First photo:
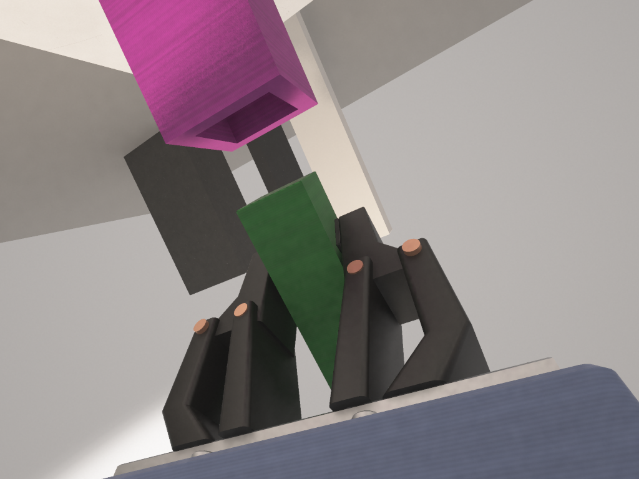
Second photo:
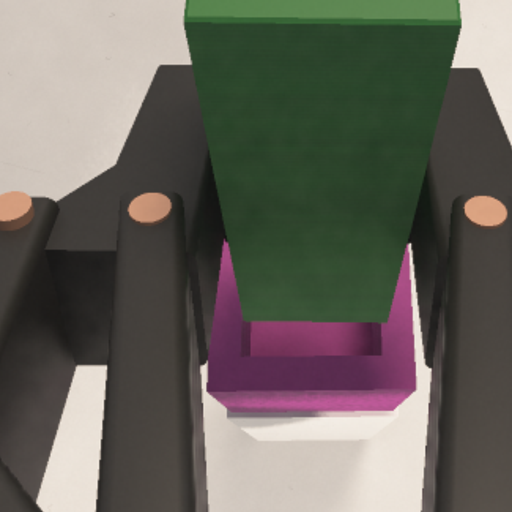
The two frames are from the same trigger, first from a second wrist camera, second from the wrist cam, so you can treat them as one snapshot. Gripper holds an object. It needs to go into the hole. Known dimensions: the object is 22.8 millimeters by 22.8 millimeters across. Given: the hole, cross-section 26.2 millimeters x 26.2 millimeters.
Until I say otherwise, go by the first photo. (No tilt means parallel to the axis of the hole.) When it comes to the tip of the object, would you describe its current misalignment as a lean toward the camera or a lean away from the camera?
Toward
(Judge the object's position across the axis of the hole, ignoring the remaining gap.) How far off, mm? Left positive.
1 mm
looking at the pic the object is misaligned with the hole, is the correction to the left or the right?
to the right
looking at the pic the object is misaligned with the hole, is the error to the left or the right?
to the left
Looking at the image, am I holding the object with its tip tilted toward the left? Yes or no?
Yes
